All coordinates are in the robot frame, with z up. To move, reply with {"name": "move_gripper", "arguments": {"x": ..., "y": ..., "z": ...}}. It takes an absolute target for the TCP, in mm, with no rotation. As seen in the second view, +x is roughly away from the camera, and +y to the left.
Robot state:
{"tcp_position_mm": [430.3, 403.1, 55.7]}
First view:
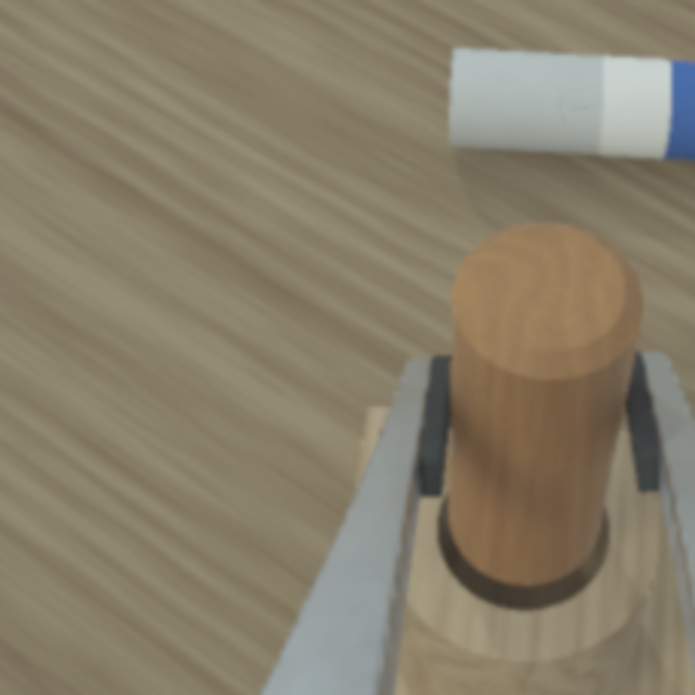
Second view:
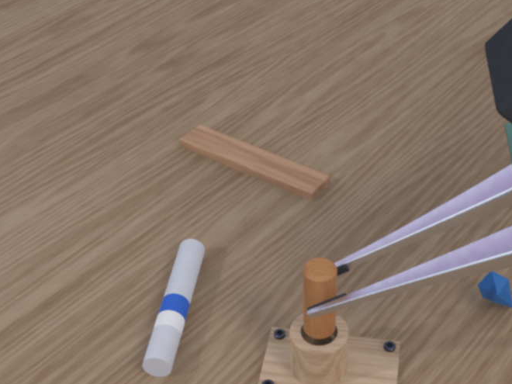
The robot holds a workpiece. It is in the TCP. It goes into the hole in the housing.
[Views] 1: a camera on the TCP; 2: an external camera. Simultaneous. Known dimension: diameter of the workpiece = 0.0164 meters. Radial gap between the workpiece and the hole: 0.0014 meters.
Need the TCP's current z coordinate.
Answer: 55.7 mm

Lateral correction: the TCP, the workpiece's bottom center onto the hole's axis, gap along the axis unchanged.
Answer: {"name": "move_gripper", "arguments": {"x": 430.3, "y": 403.2, "z": 55.7}}
